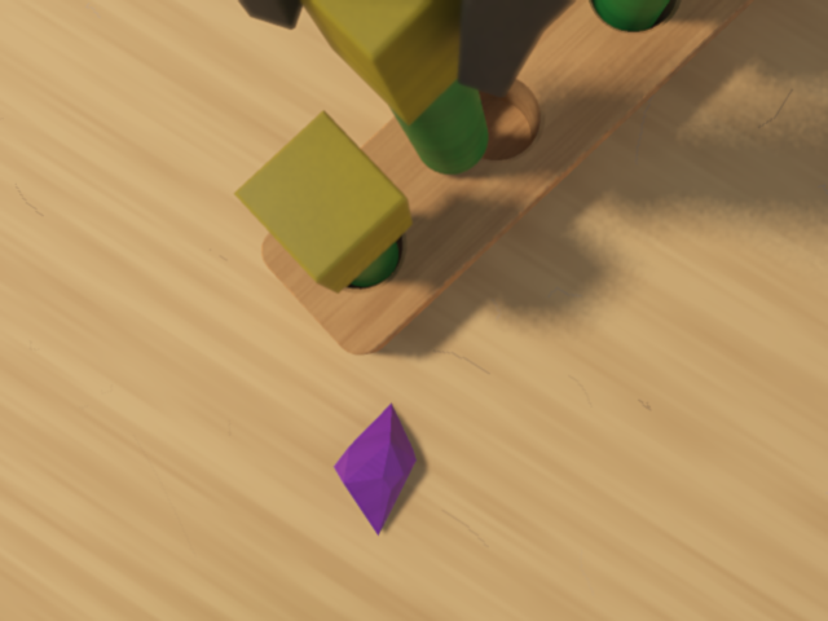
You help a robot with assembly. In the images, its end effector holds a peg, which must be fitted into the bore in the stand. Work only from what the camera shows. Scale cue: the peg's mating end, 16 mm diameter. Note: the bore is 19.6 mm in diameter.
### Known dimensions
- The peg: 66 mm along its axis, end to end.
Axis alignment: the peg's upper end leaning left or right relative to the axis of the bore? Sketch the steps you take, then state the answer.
Tip at [451, 138]
50 mm back along its center line: [403, 22]
If it were straight, that would be at [460, 31]
The difference has a component of 58.2 px left
At about 6.99 px/mm, that's 58.2 / 6.99 = 8.3 mm
Its upper end leans asin(8.3 / 50) = 10° that way, so its tip points right
Answer: left
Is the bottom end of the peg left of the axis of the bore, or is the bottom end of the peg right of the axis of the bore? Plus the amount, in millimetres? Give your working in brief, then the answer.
Tip at [451, 138], bore at [497, 115]
Gap along the axis ≈ 3.2 mm
Pushed straight in, it lands at [451, 143]
Its miss has a component of 40.3 px left
Scale that way ≈ 4.52 px/mm
Offset = 40.3 / 4.52 = 8.9 mm
Answer: left, 8.9 mm
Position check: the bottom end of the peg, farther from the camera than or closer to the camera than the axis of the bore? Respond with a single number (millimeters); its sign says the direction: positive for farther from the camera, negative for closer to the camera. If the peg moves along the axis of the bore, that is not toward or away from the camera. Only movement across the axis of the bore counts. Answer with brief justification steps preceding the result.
Tip at [451, 138], bore at [497, 115]
Gap along the axis ≈ 3.2 mm
Pushed straight in, it lands at [451, 143]
Its miss has a component of 34.7 px closer to the camera
Scale that way ≈ 4.46 px/mm
Offset = 34.7 / 4.46 = 7.8 mm
Answer: -7.8
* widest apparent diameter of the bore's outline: 88 px
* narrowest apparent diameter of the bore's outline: 86 px
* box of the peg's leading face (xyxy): [415, 103, 488, 174]
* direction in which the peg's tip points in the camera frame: [0.19, 0.08, 0.98]
